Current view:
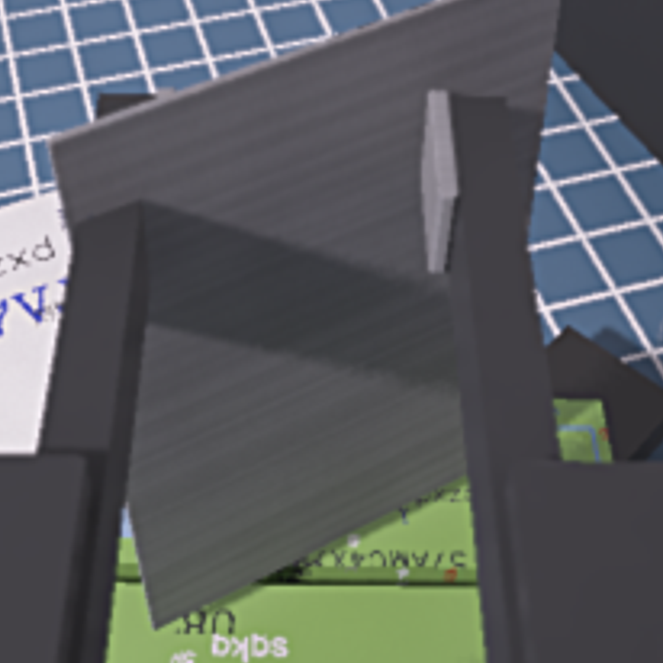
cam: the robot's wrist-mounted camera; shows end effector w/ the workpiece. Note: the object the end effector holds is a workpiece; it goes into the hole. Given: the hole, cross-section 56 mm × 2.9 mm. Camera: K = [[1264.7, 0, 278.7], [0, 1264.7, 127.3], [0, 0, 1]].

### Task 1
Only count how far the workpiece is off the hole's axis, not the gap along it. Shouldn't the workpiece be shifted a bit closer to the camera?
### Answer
Yes

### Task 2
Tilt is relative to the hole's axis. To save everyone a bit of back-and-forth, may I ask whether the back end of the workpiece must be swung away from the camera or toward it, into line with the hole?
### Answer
Toward

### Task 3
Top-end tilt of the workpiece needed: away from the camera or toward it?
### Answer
The top end needs tilting 2° toward the camera.

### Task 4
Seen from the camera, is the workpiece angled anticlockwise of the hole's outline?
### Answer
Yes

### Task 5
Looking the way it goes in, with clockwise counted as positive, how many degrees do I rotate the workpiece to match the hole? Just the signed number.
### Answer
+29

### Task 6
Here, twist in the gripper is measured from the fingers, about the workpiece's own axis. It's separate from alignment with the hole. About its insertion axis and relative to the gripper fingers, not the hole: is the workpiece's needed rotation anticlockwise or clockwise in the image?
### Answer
clockwise

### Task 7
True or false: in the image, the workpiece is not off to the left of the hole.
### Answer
True
